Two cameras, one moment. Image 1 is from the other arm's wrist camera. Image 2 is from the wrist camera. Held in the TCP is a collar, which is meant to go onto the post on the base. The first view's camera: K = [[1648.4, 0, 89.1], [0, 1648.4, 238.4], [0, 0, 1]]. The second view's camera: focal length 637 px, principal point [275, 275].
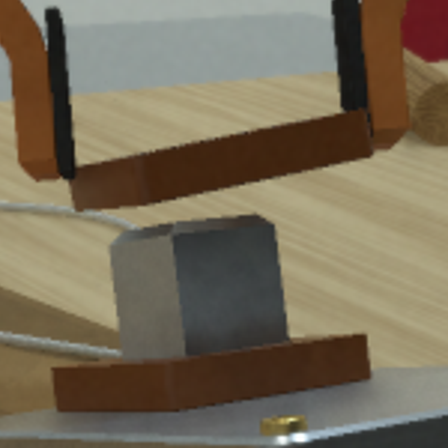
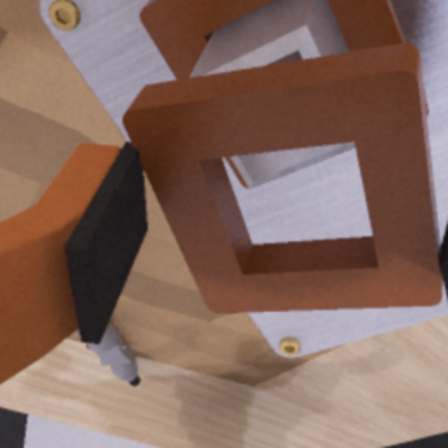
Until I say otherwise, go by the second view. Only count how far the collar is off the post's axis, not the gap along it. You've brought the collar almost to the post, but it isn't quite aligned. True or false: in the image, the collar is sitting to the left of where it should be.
False
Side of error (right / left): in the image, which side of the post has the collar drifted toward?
Right
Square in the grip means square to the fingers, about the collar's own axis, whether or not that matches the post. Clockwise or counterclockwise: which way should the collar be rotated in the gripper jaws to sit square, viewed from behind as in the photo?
Clockwise
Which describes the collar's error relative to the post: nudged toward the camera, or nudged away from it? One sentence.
It's nudged away from the camera.
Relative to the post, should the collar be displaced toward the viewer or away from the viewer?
Toward the viewer
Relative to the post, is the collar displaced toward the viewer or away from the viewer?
Away from the viewer
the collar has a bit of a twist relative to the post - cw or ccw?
cw
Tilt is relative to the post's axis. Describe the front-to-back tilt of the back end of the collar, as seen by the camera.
Leaning away from the camera
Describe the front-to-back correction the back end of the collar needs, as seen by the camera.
Leaning toward the camera
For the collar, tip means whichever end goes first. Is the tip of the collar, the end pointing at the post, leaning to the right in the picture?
Yes
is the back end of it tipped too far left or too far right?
left
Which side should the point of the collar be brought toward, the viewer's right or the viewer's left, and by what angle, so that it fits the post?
The viewer's left, 4°
